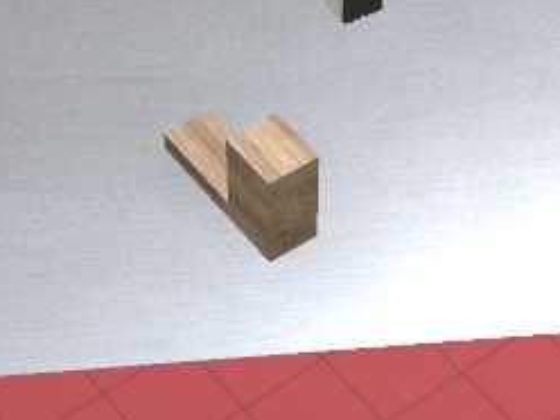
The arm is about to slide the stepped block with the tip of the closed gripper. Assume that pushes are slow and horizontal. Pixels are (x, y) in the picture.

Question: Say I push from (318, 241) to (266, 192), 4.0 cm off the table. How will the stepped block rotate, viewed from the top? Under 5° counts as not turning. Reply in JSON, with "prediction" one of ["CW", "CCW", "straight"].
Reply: {"prediction": "CW"}
